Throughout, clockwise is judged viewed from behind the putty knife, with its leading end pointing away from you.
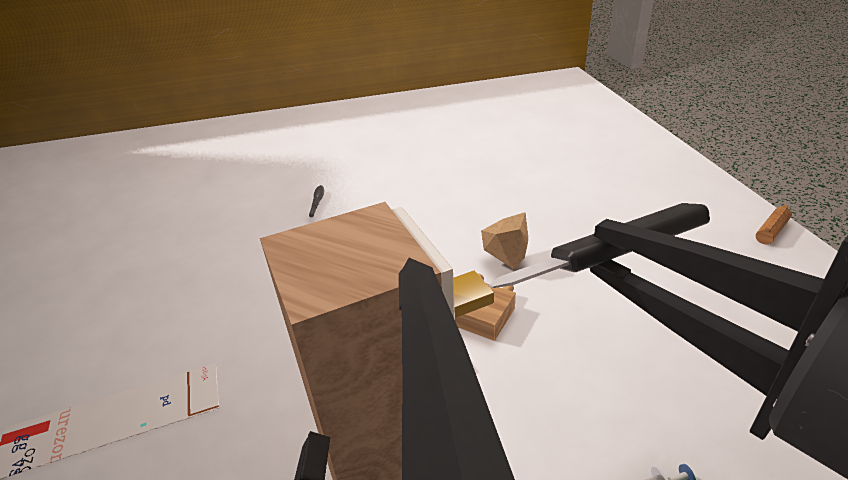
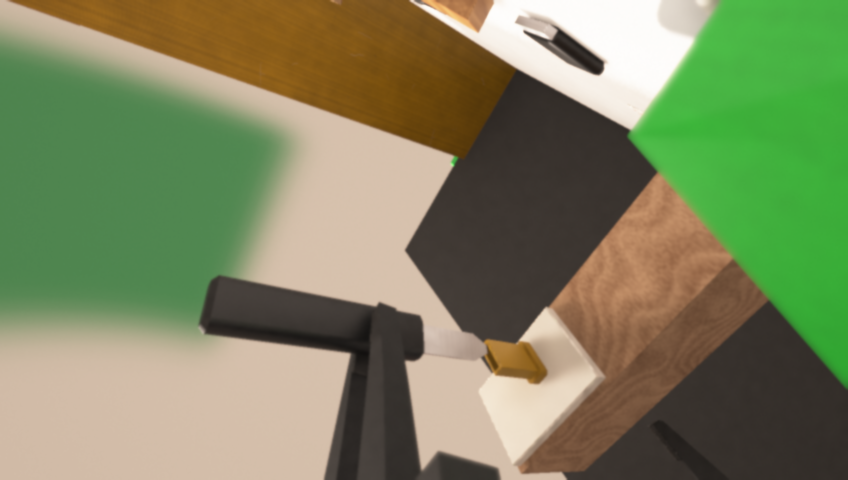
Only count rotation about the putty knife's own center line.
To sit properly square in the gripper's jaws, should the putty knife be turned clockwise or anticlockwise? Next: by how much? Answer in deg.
anticlockwise, 26°
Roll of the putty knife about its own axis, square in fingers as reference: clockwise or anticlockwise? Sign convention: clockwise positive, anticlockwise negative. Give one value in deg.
26
